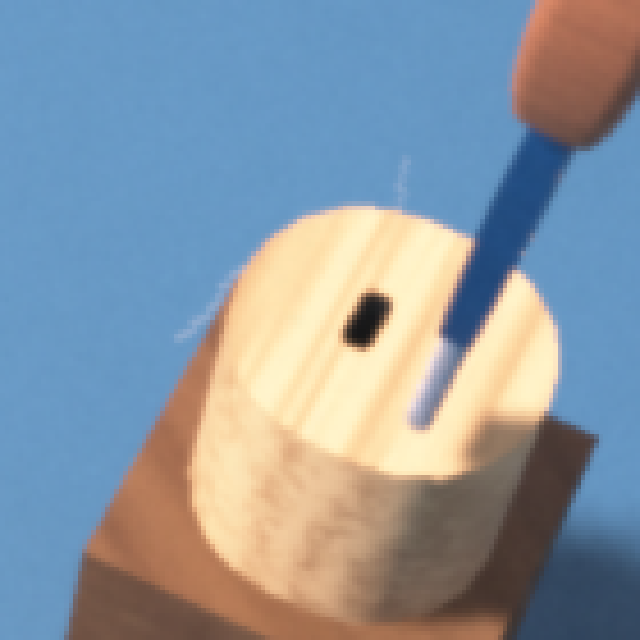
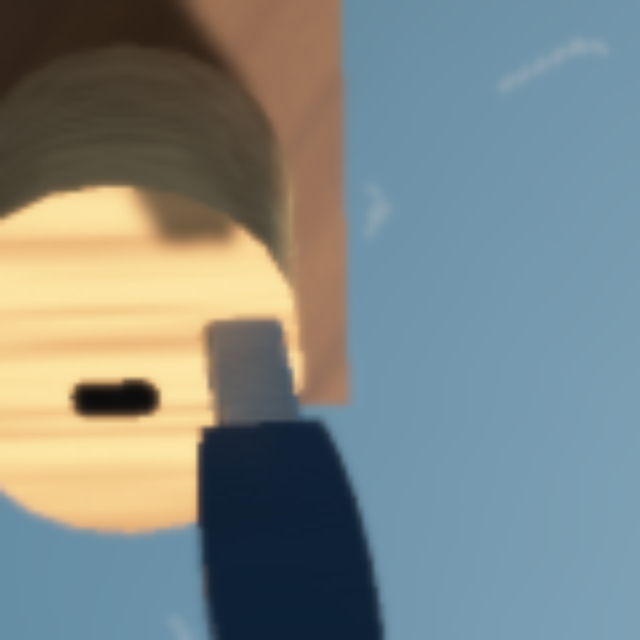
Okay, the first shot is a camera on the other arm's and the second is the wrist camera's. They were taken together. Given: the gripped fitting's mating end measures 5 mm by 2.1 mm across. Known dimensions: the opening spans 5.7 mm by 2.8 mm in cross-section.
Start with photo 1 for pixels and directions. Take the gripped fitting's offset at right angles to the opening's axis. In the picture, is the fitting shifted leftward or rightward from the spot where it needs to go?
It's shifted rightward.

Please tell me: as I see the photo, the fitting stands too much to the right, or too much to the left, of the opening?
Too much to the right

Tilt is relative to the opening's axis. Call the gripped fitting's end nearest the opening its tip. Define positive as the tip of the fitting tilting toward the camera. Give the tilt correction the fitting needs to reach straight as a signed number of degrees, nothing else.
4

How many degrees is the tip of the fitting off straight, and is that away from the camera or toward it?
4°, away from the camera

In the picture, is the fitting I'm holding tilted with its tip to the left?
Yes

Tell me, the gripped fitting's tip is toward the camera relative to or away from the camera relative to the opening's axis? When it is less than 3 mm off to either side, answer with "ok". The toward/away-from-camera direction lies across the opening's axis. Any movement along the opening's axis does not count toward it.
Toward

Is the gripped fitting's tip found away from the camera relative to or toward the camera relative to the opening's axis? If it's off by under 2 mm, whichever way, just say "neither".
Toward

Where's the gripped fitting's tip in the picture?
(427, 404)

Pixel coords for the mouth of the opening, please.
(367, 320)

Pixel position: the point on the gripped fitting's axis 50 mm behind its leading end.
(599, 34)

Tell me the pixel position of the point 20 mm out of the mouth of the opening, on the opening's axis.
(414, 164)

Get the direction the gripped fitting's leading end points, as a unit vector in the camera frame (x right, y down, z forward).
[-0.08, 0.38, 0.92]

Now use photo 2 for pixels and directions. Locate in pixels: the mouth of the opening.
(115, 399)

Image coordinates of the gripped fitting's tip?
(242, 333)

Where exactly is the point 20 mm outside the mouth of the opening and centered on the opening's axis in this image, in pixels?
(104, 568)

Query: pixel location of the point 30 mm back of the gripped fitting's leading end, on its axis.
(285, 570)

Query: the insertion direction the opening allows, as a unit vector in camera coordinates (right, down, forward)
[-0.06, -0.51, 0.86]

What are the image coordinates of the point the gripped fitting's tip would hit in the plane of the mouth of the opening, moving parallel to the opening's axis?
(241, 291)

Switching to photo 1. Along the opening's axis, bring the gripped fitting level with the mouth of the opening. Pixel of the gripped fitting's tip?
(413, 444)

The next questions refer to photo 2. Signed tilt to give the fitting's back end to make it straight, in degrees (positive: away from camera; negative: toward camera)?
+4°

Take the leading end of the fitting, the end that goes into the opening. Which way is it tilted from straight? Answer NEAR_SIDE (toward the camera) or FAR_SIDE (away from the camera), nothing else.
FAR_SIDE
